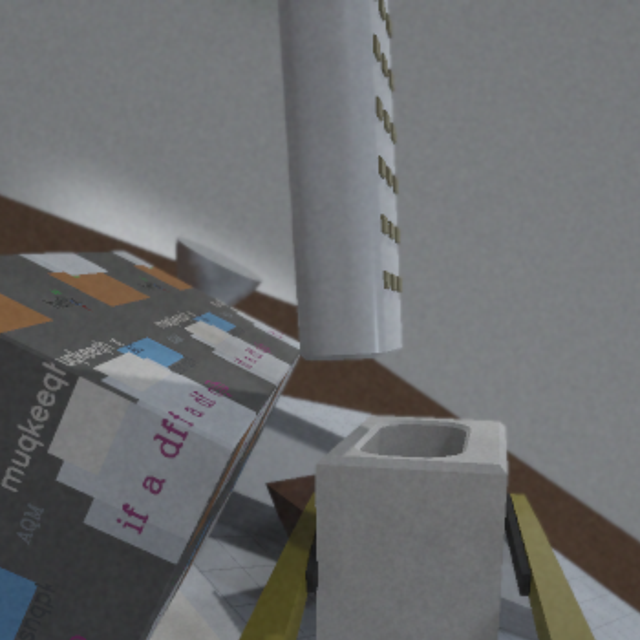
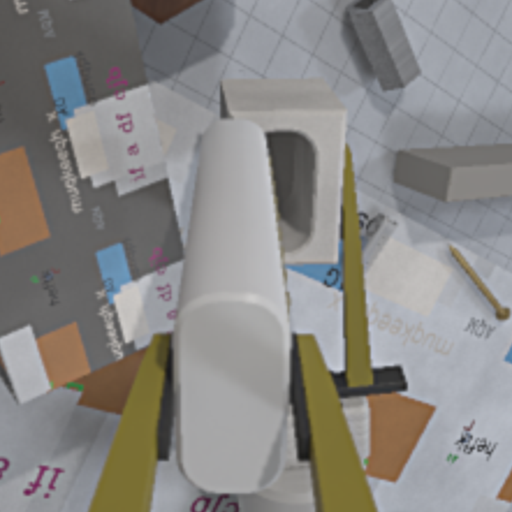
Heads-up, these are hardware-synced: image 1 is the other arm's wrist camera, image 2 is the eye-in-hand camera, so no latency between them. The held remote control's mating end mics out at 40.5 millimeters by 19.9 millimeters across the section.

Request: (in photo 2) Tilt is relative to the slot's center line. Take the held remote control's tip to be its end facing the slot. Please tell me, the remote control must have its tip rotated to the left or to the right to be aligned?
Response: To the left.
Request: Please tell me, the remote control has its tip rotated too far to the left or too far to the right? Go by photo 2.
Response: Too far to the right.
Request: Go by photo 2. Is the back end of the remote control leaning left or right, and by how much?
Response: Left, 3.4°
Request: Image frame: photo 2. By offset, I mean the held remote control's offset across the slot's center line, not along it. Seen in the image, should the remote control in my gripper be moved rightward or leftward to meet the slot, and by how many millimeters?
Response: Rightward, 13 mm
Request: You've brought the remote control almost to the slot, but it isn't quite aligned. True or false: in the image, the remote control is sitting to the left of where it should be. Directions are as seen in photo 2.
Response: True
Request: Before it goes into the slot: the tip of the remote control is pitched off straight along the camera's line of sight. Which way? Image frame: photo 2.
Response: Away from the lens
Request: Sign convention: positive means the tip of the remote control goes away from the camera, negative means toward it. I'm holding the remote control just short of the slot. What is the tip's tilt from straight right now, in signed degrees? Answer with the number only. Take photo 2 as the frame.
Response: 2.4
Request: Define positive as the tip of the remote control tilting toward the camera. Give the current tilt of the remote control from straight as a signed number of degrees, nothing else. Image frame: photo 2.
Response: -2.4
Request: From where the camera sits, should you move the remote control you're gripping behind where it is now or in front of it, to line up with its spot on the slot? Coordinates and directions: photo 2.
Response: Behind
